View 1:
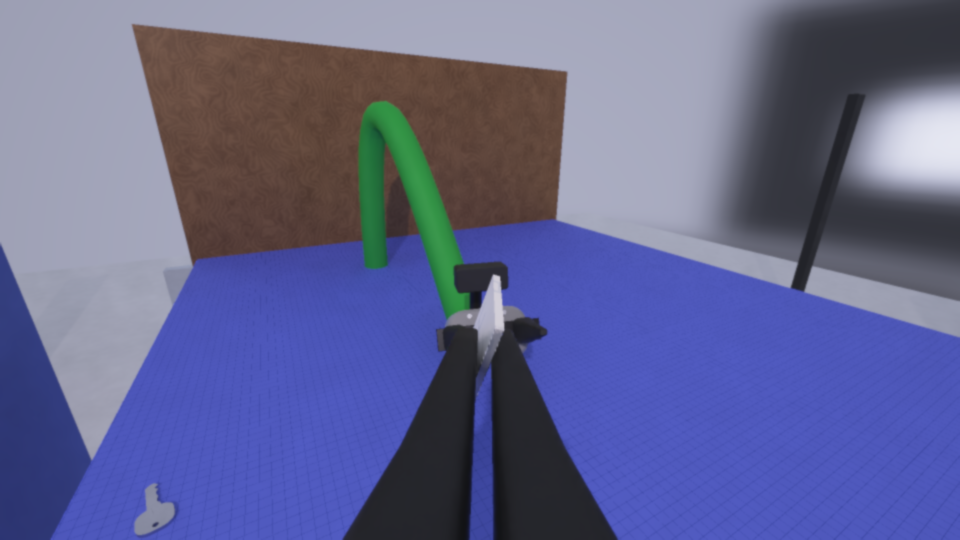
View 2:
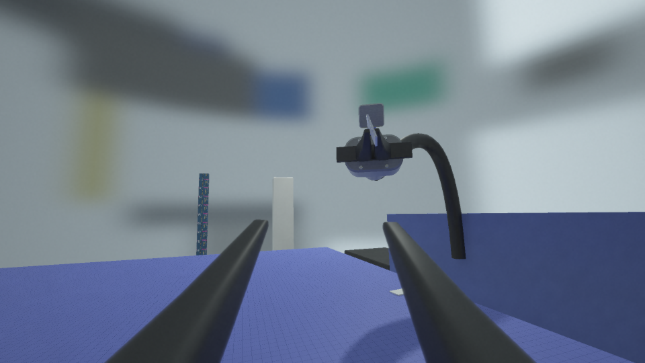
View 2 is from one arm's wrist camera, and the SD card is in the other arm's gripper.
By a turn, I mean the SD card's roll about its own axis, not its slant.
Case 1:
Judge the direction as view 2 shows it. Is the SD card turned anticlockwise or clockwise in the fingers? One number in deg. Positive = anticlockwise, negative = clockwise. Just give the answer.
18
